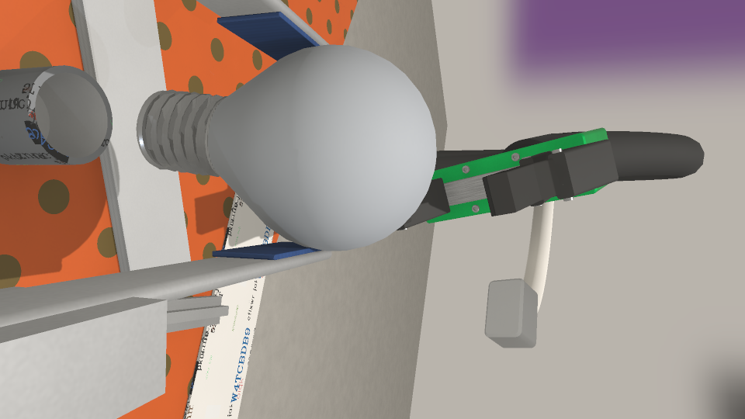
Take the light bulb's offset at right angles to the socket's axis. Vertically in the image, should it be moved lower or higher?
Higher
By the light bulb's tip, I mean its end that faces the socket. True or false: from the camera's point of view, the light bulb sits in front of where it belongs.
False
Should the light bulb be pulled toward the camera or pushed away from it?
pulled
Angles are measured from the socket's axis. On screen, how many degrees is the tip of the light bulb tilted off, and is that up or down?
7°, up
